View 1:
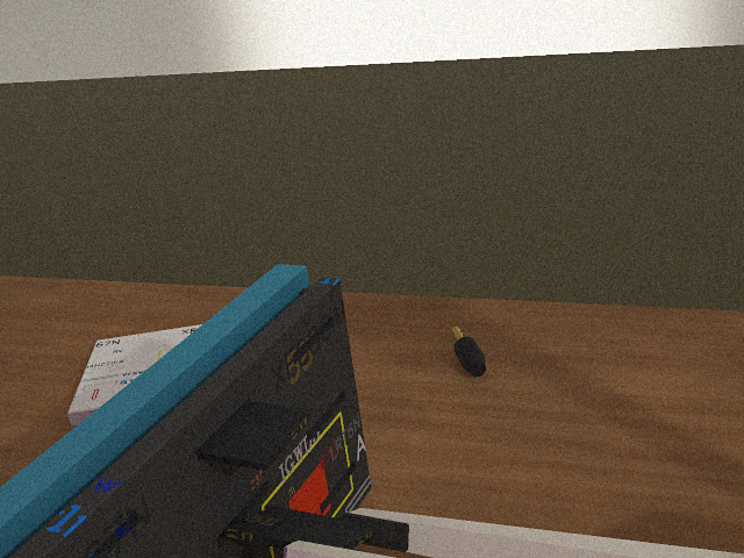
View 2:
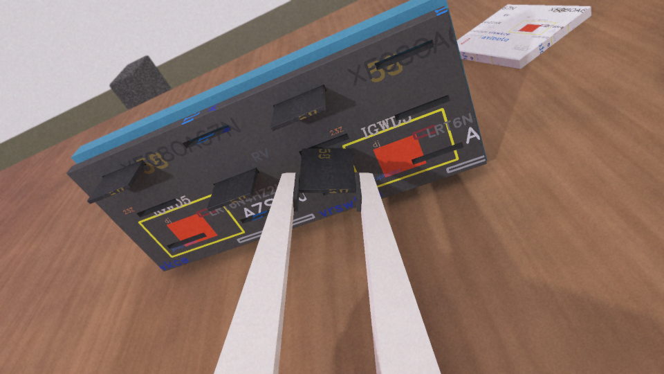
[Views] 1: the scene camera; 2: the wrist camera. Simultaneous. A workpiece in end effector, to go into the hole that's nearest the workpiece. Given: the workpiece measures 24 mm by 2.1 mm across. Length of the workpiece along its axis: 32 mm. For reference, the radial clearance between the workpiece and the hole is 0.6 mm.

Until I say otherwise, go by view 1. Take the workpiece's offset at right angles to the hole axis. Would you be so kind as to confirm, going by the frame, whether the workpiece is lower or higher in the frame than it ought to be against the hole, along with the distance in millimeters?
Lower, 1.4 mm
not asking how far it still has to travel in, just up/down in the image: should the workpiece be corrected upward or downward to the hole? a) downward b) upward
b
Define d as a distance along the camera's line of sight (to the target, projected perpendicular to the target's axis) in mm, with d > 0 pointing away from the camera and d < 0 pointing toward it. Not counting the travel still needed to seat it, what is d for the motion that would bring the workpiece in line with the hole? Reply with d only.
-2.1
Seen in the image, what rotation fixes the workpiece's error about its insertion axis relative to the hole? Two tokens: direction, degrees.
anticlockwise 24
